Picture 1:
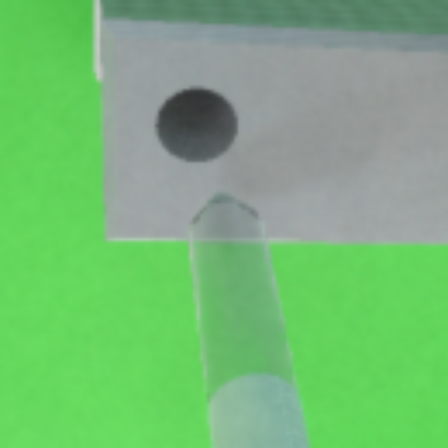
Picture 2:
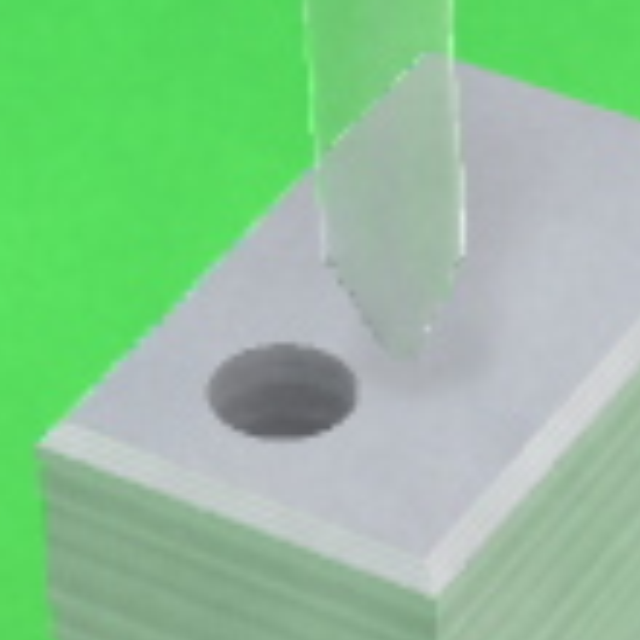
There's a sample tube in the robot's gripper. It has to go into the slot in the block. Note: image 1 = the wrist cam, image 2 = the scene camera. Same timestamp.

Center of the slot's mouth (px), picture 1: (197, 126)
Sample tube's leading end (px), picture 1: (221, 198)
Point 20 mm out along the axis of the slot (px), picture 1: (206, 195)
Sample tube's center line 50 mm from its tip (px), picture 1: (253, 401)
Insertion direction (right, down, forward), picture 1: [-0.15, -0.70, 0.70]
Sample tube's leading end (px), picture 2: (401, 349)
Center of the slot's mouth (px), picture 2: (282, 391)
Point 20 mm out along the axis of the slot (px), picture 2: (272, 202)
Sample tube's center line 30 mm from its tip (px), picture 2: (380, 56)
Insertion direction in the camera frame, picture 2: [0.11, 0.88, 0.46]
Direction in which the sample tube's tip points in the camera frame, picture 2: [0.13, 0.89, 0.45]
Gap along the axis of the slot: 0.57 cm
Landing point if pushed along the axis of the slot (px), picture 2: (403, 402)
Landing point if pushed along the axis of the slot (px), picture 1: (218, 179)
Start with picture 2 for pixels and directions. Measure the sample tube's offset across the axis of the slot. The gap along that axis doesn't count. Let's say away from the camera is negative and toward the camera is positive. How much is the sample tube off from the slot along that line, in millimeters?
+1.9 mm
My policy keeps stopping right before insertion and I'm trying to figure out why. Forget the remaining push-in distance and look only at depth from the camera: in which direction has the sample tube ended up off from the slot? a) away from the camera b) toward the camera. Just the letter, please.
b
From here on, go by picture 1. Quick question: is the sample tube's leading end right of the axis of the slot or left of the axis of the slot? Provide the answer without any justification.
Right
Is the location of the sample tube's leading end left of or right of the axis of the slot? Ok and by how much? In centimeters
Right, 0.21 cm
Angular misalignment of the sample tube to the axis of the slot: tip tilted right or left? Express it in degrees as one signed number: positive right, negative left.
0
